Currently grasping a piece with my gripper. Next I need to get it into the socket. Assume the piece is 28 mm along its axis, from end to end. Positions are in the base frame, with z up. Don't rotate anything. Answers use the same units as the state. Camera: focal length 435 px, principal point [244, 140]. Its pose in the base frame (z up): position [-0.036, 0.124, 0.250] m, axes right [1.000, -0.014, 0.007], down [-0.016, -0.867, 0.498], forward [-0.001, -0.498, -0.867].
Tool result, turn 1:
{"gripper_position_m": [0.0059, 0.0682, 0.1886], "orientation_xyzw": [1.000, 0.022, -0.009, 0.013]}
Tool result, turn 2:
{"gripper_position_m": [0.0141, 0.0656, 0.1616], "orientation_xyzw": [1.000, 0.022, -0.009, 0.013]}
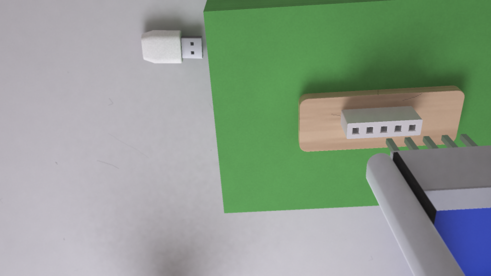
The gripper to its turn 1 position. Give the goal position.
[0.0059, 0.0682, 0.1886]
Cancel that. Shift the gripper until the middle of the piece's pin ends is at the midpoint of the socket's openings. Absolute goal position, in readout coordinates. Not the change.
[0.0147, 0.0500, 0.1275]
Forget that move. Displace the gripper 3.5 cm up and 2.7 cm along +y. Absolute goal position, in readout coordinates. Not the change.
[0.0141, 0.0926, 0.1966]
